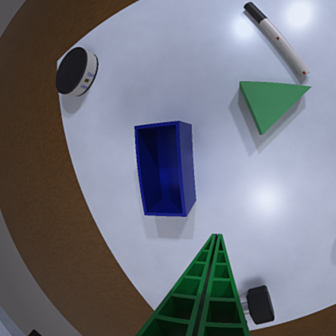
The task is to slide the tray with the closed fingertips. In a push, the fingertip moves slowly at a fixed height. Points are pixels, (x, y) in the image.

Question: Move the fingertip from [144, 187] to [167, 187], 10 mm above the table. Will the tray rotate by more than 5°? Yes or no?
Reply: Yes

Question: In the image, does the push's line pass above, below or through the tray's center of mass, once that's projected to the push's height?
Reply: Below it

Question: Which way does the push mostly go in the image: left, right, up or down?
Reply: right
